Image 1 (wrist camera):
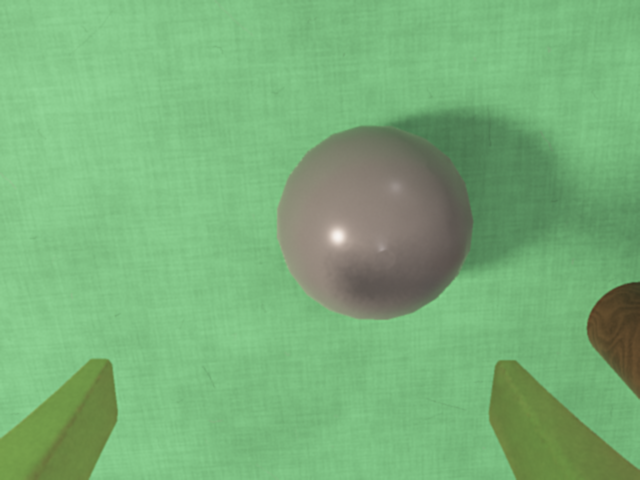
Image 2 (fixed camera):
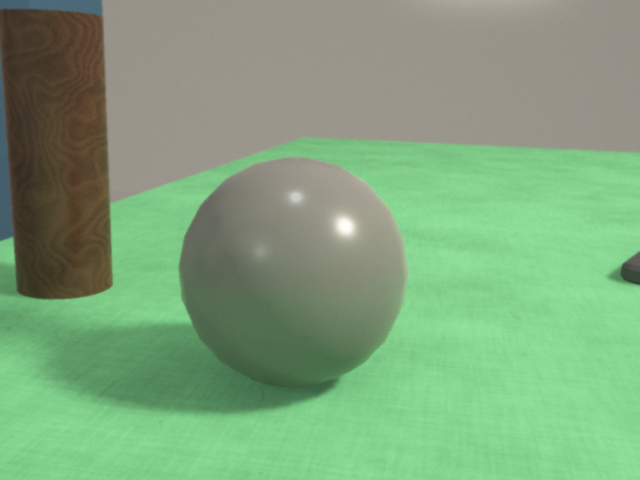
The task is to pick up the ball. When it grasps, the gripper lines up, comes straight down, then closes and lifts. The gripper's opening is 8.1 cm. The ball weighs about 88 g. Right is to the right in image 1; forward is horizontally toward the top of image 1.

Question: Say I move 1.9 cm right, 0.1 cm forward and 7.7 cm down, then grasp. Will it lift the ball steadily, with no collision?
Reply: Yes.

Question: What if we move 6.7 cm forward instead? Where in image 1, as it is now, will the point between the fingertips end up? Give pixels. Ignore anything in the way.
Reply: [301, 67]

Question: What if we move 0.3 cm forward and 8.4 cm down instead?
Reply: [305, 241]

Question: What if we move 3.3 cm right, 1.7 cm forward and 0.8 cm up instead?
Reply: [472, 337]

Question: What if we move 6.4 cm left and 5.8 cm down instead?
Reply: [98, 280]
